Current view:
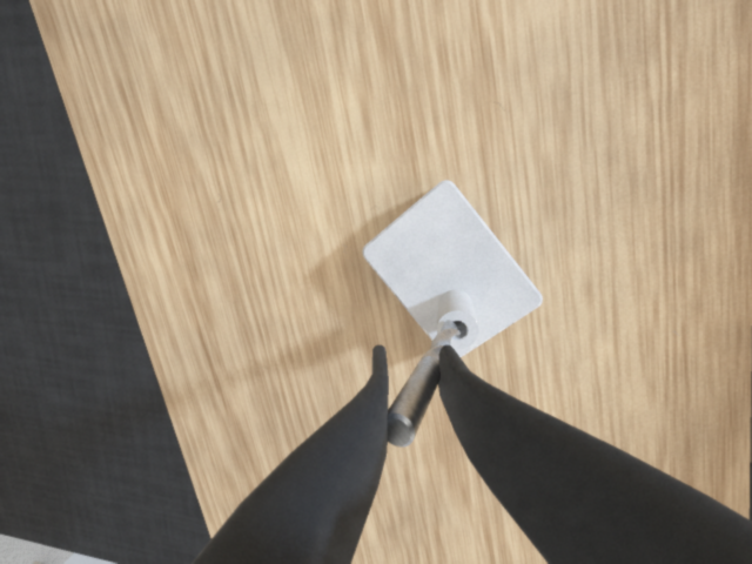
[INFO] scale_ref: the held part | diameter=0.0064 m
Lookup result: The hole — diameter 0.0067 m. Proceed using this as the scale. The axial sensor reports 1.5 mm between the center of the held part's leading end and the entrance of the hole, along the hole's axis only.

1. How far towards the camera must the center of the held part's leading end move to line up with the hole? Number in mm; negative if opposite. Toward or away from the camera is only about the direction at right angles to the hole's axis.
-1.7
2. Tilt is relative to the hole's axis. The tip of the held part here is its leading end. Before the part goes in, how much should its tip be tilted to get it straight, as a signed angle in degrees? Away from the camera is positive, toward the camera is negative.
-4.3°
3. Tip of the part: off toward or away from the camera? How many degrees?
Away, 4.3°
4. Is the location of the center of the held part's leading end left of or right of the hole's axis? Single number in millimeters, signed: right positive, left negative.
-1.6
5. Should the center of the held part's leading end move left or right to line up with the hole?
Right
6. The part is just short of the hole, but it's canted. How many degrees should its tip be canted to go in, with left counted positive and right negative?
+9.2°
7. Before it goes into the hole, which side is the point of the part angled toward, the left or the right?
It's angled toward the right.
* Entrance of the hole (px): (457, 330)
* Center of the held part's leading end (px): (452, 327)
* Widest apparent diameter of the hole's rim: 20 px
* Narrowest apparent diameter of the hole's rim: 18 px
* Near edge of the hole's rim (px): (456, 321)
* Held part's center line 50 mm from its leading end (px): (416, 393)
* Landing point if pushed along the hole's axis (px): (452, 326)
